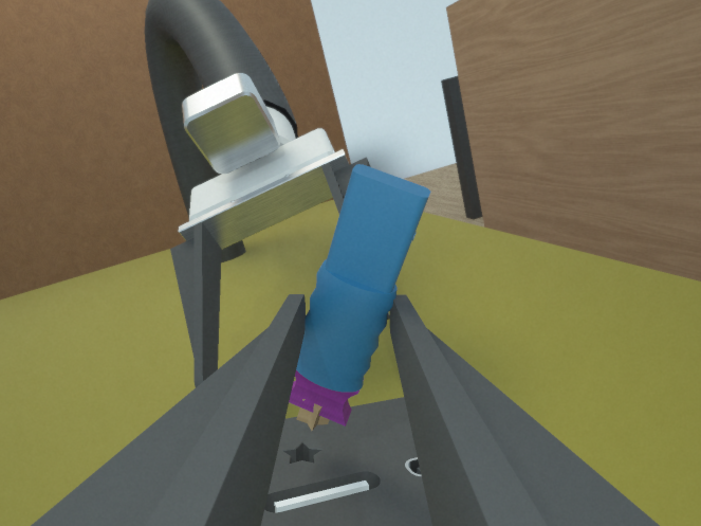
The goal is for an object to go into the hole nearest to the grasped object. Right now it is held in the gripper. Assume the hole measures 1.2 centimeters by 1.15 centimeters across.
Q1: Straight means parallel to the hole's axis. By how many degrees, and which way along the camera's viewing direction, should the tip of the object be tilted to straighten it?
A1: 22° toward the camera
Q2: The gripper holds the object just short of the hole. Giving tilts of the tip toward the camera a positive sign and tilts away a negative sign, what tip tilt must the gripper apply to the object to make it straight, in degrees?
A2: +22°
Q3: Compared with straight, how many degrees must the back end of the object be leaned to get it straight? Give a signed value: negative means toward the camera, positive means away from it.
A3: +22°
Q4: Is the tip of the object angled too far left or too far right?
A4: Too far left
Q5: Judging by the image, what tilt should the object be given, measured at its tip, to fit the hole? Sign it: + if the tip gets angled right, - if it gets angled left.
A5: 13°
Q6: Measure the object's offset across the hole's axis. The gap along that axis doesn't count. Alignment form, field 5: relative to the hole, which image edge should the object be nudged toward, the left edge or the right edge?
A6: Left edge
